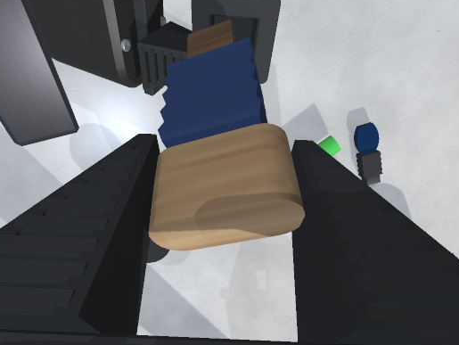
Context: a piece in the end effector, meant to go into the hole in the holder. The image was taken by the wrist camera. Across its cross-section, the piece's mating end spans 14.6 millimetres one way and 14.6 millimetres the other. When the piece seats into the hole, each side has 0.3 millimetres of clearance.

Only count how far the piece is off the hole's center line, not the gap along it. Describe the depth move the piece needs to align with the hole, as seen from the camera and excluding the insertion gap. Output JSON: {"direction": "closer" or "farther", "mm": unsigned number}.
{"direction": "closer", "mm": 1}
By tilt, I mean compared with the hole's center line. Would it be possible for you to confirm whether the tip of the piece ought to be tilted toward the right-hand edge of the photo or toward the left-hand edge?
It ought to be tilted toward the right-hand edge.
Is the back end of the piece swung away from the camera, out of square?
Yes
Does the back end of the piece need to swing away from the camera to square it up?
No
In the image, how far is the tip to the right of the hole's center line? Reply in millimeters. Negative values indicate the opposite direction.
-6
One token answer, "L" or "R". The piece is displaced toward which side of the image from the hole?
L
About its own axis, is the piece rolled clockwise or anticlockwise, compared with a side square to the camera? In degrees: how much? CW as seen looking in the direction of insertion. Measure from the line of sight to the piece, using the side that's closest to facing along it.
Anticlockwise, 16 degrees
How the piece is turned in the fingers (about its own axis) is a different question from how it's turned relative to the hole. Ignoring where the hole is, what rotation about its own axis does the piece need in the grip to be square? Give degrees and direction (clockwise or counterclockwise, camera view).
19° clockwise
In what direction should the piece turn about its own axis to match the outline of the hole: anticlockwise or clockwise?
Clockwise
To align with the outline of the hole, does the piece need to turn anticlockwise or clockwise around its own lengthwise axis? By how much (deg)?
Clockwise, 20 degrees
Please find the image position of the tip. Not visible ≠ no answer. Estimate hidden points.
(215, 45)
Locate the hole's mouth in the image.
(233, 43)
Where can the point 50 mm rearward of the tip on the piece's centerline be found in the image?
(220, 149)
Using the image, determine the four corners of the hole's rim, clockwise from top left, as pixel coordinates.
(211, 16), (258, 19), (252, 66), (210, 63)
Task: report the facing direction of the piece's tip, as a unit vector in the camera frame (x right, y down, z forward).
[-0.03, -0.84, 0.55]
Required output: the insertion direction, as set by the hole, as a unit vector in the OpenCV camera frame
[0.04, -0.79, 0.62]
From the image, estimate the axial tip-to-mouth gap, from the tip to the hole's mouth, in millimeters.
1 mm
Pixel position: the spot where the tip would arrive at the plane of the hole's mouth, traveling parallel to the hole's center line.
(216, 44)
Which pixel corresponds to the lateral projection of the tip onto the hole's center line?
(233, 44)
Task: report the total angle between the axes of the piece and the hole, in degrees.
6 degrees
